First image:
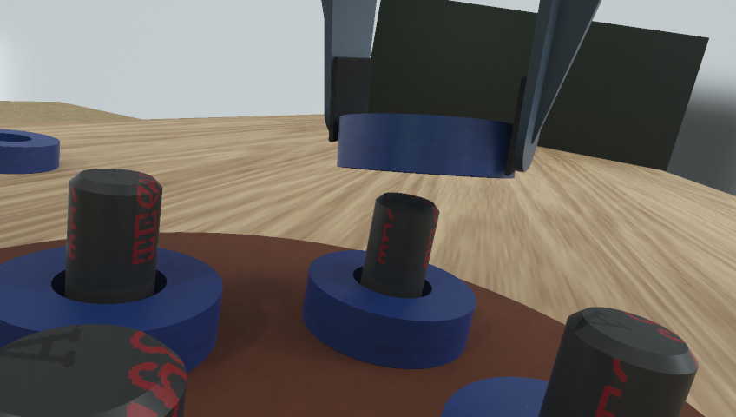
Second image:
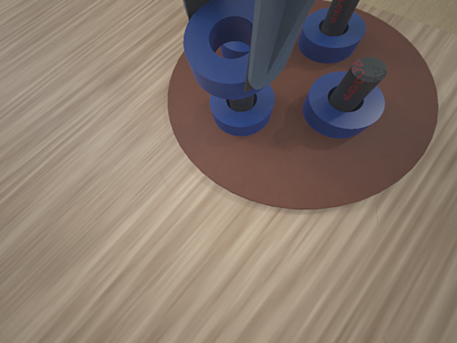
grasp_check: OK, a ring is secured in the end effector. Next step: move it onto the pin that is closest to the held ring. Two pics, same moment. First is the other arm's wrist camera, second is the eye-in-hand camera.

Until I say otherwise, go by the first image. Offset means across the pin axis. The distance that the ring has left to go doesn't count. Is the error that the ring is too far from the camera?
Yes
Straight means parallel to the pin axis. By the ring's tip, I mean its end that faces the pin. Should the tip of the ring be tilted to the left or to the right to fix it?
The tip should be tilted to the left.
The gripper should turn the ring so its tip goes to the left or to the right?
So the tip goes to the left.
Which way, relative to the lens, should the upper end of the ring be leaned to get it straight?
Toward the lens
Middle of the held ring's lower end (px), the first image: [423, 172]
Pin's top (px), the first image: [408, 199]
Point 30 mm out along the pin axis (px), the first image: [428, 101]
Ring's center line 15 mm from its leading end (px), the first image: [427, 123]
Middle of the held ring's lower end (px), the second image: [233, 59]
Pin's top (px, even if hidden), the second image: [240, 70]
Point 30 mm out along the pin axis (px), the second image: [239, 17]
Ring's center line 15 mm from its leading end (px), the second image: [232, 37]
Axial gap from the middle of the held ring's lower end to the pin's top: 8.7 mm
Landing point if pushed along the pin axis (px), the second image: [234, 71]
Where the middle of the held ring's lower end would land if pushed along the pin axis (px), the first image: [418, 199]
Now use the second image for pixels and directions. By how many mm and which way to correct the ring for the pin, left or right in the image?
4.1 mm right
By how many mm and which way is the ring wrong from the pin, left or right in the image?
4.1 mm left
